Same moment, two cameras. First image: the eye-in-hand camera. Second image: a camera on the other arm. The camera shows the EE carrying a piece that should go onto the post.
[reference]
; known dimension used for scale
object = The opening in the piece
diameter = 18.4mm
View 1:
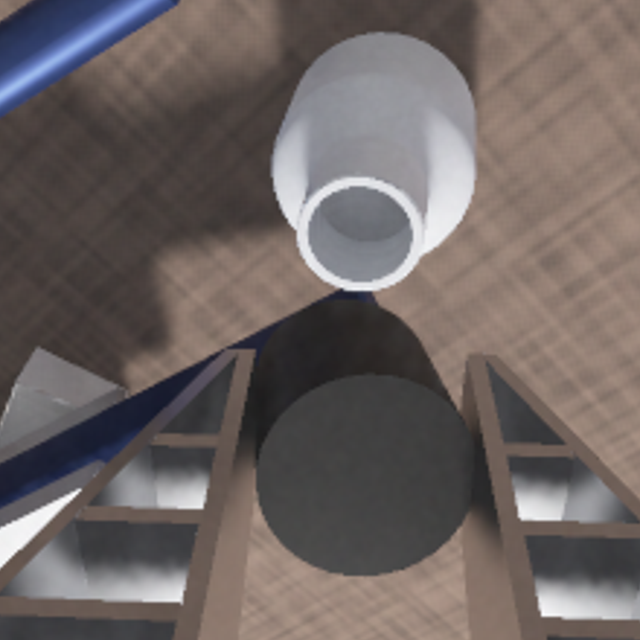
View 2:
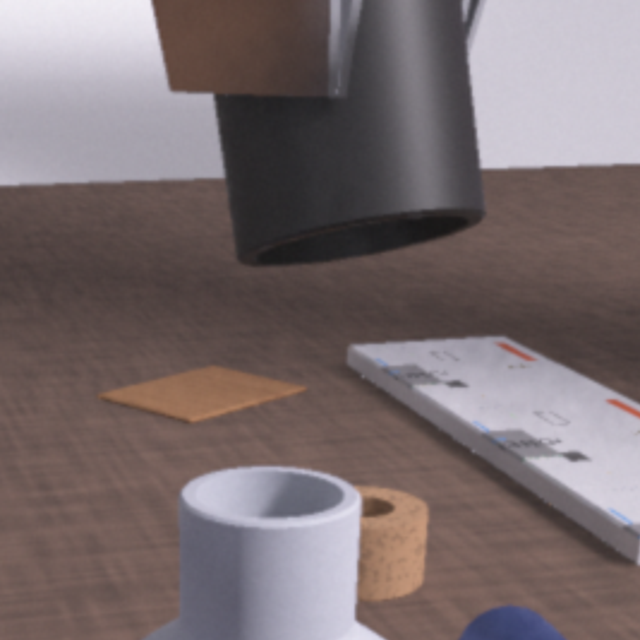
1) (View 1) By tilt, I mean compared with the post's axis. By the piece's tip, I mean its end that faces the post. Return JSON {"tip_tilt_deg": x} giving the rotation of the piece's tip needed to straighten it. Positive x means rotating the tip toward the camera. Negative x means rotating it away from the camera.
{"tip_tilt_deg": 18}
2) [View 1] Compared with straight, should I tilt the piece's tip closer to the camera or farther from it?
Closer to the camera.
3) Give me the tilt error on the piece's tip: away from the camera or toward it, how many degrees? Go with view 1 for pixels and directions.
Away from the camera, 18°
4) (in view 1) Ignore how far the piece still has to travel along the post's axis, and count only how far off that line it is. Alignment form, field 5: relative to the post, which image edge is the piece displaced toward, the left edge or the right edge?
Right edge
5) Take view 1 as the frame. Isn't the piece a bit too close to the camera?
No
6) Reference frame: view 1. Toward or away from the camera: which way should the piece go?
Toward the camera
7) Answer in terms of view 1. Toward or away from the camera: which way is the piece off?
Away from the camera
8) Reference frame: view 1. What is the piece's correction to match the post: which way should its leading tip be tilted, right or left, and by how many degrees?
Right, 8 degrees
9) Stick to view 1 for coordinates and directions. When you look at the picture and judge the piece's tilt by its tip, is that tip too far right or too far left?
The tip is too far left.
